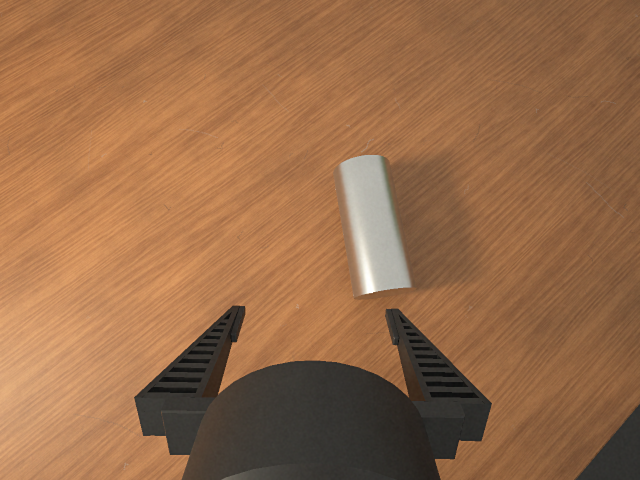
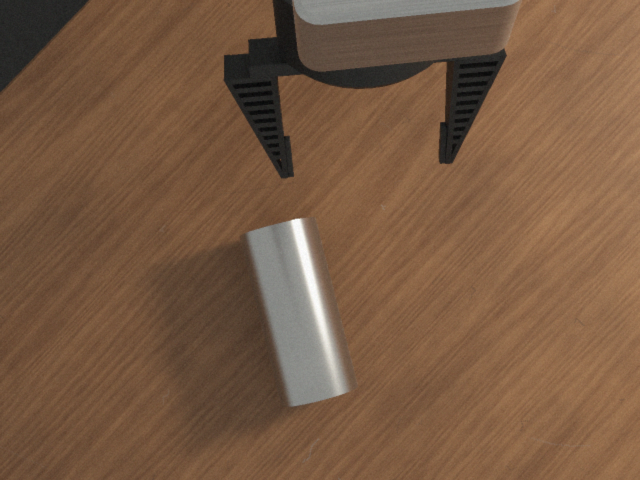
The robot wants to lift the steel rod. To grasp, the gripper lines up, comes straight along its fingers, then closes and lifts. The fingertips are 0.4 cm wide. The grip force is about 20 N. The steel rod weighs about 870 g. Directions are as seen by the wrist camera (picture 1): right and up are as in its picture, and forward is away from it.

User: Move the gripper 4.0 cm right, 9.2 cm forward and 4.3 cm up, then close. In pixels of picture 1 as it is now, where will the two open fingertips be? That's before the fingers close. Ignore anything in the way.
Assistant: [327, 223] and [419, 225]

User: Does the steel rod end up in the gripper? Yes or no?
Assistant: Yes

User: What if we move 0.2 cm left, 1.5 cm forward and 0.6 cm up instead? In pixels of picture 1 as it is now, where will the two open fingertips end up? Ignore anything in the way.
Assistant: [246, 292] and [375, 294]

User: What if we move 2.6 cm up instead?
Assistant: [245, 253] and [385, 256]

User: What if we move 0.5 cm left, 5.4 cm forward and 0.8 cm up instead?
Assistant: [254, 278] and [360, 280]
